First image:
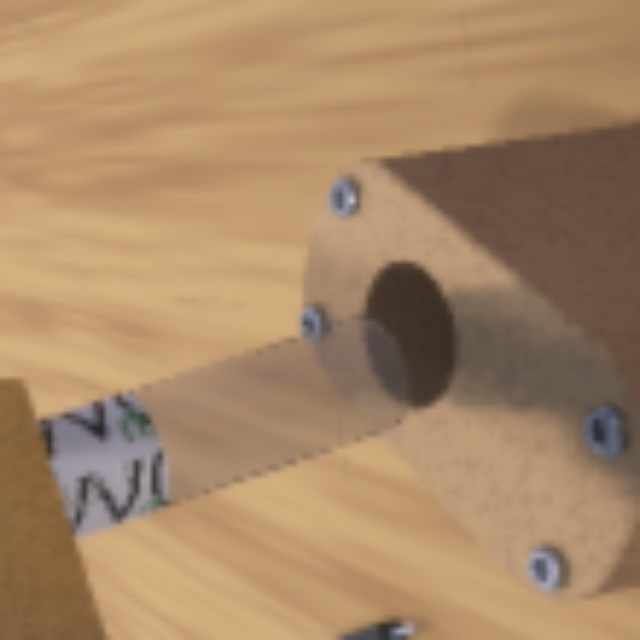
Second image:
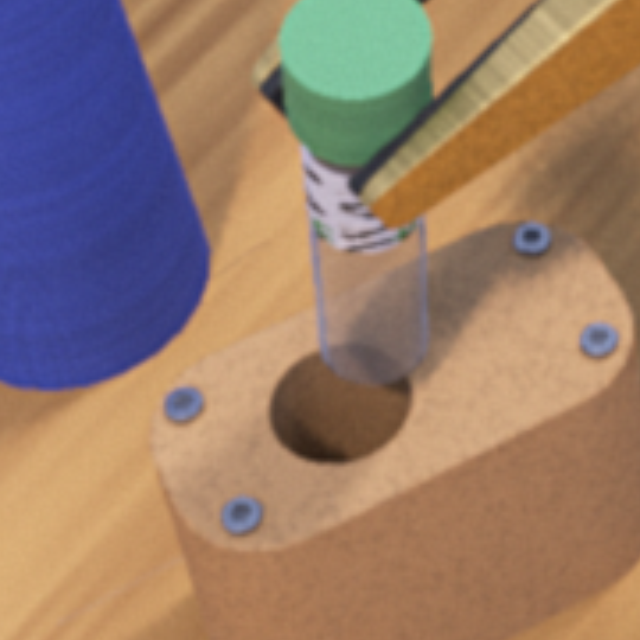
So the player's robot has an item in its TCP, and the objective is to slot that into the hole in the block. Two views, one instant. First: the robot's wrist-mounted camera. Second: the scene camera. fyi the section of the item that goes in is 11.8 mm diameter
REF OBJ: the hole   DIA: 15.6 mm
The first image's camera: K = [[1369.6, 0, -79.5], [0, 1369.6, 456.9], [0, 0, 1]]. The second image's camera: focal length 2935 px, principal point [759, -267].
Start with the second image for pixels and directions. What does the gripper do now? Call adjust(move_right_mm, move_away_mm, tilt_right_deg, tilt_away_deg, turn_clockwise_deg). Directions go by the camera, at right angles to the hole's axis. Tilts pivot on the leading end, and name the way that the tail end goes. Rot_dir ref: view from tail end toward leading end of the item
adjust(-5.0, -1.5, -4, 7, 0)
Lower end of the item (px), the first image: [378, 371]
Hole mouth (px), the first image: [407, 335]
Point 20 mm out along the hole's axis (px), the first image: [235, 365]
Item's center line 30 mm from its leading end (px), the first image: [106, 462]
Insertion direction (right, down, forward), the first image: [0.95, -0.17, 0.25]
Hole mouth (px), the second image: [340, 402]
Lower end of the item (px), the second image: [374, 341]
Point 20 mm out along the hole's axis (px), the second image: [313, 288]
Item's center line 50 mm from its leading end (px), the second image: [357, 62]
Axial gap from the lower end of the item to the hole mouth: 7 mm
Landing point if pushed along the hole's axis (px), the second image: [383, 379]
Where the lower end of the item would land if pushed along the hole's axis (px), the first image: [437, 360]
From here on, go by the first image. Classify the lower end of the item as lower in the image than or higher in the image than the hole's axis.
Lower
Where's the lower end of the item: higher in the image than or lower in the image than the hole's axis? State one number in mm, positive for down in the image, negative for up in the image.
3
